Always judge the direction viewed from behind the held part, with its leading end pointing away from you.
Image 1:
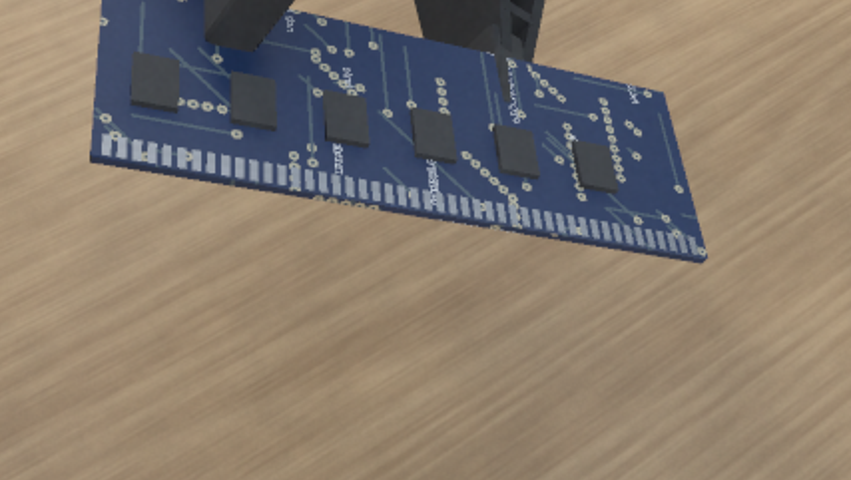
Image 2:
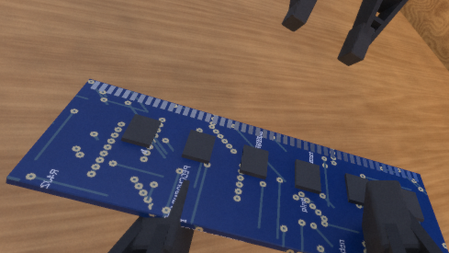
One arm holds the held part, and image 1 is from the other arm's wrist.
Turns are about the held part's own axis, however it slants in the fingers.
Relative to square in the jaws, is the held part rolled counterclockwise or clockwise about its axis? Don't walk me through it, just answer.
clockwise
